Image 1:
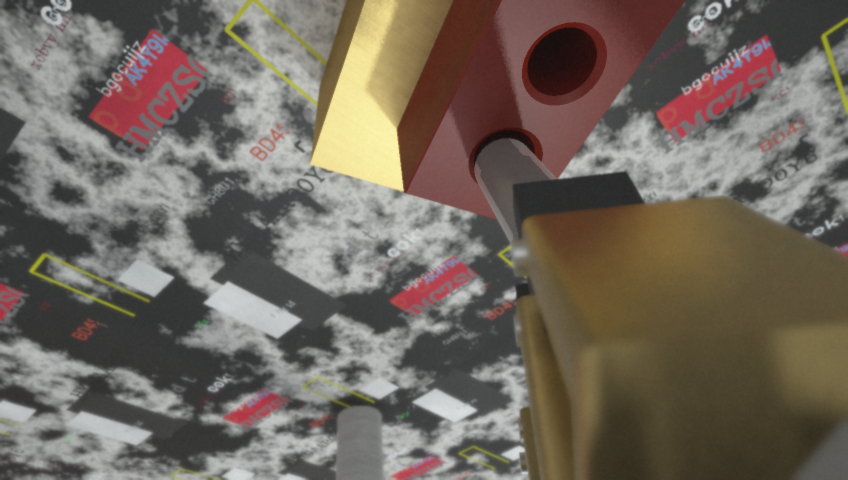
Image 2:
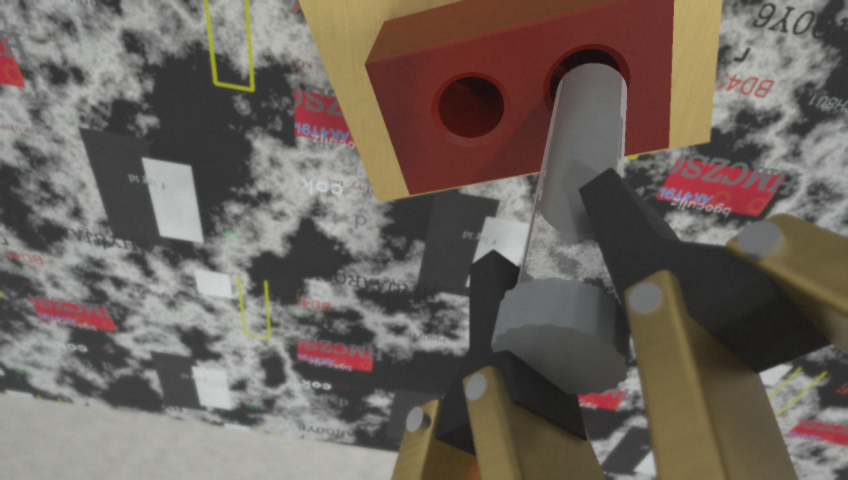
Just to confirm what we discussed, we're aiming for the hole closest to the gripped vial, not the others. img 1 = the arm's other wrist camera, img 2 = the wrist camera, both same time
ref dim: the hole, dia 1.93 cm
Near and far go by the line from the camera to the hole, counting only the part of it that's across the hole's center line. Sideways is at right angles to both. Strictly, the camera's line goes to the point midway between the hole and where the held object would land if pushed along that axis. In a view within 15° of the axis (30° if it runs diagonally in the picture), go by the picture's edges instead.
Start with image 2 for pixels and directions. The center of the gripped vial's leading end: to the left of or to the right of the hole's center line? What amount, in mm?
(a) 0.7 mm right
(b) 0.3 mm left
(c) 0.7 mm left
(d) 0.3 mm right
a
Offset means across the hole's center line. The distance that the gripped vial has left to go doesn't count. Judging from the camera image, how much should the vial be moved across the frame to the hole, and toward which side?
0.7 mm toward the left
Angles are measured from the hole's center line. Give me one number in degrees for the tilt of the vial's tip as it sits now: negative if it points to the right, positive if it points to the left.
-15°
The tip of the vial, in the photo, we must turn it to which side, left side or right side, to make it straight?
left
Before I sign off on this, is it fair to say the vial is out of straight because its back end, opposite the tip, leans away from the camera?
Yes
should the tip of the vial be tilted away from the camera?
yes
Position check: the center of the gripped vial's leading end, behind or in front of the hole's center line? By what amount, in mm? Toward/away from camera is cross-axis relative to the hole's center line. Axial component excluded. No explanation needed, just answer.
1.1 mm behind
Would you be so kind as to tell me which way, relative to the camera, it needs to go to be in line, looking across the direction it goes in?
Toward the camera
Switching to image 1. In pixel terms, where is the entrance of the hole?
[505, 160]
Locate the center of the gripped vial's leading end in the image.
[503, 166]
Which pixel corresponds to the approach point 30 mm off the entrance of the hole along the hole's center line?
[530, 223]
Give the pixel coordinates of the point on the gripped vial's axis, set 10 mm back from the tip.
[511, 177]
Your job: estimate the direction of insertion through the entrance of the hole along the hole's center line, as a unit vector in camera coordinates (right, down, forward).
[-0.10, -0.67, 0.73]
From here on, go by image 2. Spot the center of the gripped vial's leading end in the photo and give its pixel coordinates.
[591, 92]
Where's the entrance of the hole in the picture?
[585, 86]
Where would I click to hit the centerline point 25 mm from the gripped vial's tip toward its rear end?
[584, 148]
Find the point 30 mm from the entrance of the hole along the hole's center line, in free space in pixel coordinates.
[608, 139]
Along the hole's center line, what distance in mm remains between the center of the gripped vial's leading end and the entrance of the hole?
2.3 mm
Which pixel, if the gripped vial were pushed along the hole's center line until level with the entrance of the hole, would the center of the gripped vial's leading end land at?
[589, 88]
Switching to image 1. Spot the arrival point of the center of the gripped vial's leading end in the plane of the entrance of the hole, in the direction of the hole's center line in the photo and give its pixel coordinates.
[501, 162]
